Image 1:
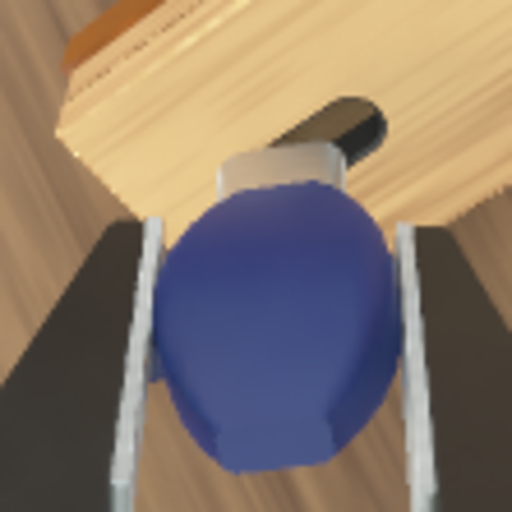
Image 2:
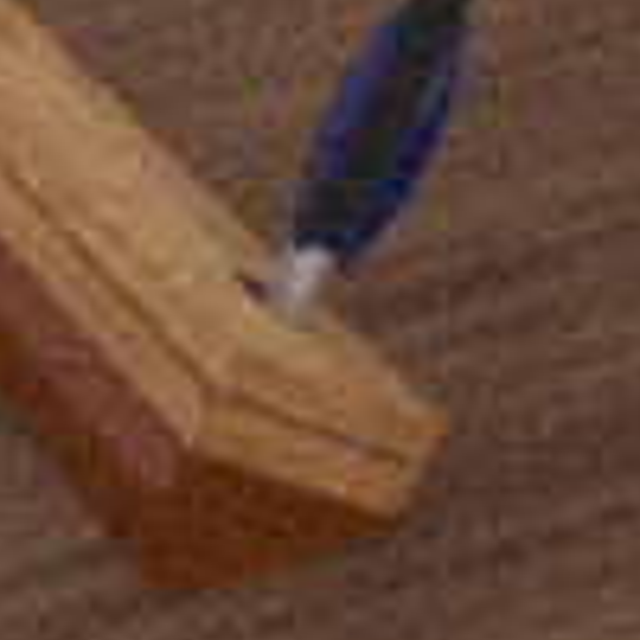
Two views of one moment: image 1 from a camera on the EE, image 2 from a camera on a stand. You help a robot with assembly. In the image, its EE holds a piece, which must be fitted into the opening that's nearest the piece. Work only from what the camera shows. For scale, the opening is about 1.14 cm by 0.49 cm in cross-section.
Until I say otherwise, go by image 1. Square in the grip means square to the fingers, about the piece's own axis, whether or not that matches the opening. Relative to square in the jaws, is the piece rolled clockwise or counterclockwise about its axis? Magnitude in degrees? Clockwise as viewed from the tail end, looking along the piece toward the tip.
Counterclockwise, 11 deg
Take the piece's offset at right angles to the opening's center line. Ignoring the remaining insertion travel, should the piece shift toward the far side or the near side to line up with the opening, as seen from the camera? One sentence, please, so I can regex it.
It should shift toward the near side.
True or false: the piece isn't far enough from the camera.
False
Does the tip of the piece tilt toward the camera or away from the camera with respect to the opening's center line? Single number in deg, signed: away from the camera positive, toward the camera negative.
1
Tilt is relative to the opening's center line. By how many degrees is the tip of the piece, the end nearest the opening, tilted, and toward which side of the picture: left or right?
2° to the left
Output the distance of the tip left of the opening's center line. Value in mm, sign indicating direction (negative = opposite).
3.1
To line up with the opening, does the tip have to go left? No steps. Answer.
No
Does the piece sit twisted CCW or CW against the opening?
It sits twisted 29° CW.
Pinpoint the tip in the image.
(281, 167)
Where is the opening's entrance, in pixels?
(320, 148)
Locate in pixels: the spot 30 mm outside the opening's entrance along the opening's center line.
(310, 376)
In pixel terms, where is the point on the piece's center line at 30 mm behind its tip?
(276, 390)
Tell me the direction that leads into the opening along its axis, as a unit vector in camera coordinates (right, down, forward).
[0.06, -0.61, 0.79]
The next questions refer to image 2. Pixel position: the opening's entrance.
(271, 302)
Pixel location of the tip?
(284, 314)
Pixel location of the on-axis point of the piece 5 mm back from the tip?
(307, 270)
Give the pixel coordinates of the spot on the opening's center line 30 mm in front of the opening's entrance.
(409, 45)
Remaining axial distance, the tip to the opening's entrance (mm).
0.3 mm
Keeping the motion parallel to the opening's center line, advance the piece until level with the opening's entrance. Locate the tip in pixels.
(283, 316)
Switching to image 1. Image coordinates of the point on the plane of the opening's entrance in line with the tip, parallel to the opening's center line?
(281, 165)
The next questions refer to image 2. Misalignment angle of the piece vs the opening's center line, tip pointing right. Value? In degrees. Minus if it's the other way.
1
